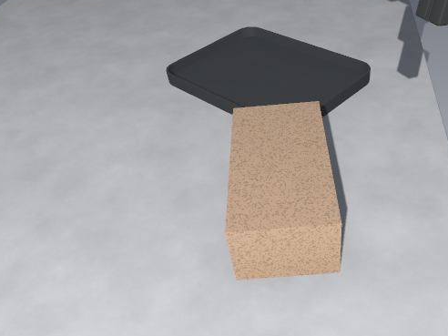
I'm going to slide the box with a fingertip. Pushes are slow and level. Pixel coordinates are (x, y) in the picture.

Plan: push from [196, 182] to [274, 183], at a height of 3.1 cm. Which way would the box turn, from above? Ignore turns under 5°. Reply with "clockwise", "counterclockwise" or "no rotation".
no rotation
